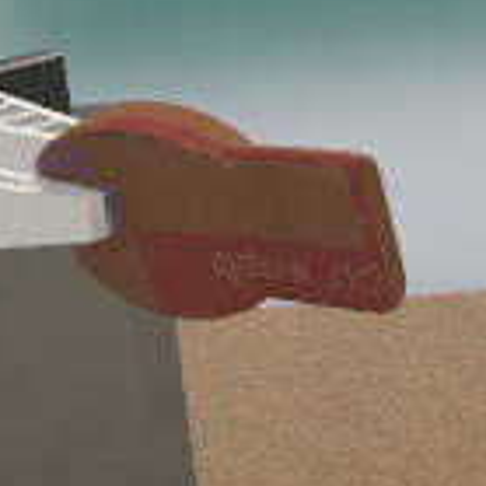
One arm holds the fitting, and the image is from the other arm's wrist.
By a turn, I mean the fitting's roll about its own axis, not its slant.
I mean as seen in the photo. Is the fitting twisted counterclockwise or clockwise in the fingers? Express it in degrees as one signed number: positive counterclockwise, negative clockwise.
+14

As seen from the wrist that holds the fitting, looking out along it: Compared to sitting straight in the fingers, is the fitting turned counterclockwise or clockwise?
clockwise
